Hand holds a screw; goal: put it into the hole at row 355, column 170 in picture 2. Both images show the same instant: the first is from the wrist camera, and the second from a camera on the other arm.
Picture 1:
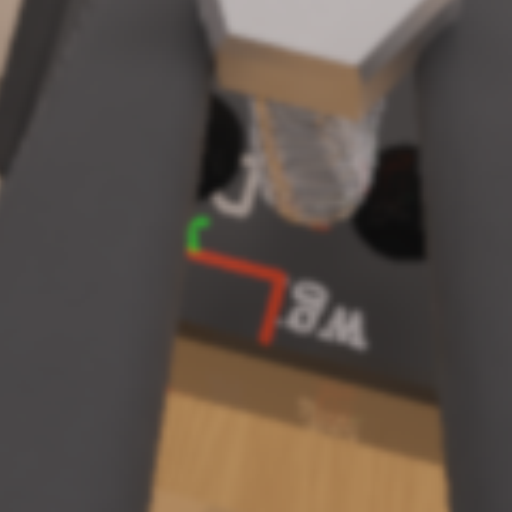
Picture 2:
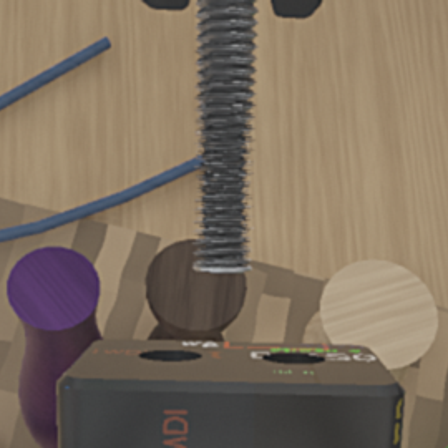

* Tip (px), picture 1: (313,167)
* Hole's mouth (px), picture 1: (407,202)
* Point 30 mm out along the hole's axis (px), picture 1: (429,100)
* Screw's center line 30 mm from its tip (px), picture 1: (317,49)
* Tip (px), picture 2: (222,270)
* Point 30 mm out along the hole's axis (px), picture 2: (171,120)
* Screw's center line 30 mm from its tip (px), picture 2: (226,27)
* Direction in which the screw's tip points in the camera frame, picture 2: [-0.02, 0.97, 0.25]
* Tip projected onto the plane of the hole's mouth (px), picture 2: (220,354)
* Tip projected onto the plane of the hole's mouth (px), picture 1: (311,202)
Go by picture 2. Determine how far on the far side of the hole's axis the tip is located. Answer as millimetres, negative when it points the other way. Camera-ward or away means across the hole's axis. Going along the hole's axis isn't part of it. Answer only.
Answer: +1.4
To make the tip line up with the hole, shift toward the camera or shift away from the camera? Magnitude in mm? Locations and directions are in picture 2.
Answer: Toward, 1.4 mm
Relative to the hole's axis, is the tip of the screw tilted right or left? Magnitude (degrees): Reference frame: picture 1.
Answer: 0°
